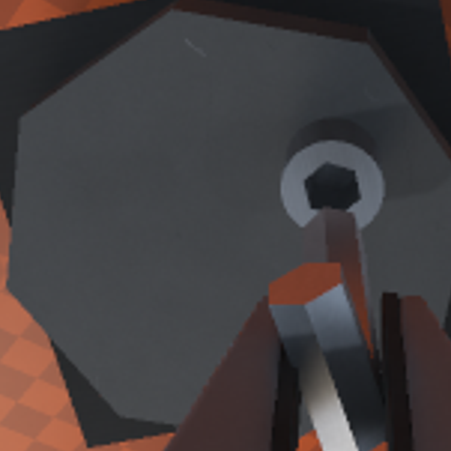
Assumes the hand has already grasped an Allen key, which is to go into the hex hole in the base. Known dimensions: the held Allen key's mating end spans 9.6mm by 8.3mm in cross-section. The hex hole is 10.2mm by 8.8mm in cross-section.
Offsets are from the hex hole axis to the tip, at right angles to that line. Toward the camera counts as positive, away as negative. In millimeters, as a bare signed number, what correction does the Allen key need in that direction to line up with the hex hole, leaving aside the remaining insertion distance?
1.5

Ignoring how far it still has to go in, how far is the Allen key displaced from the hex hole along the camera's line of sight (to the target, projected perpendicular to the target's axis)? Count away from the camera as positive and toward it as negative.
+1.5 mm

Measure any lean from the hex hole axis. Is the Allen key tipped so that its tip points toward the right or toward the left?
Its tip points toward the left.

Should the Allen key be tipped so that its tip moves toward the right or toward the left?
Its tip should move toward the right.
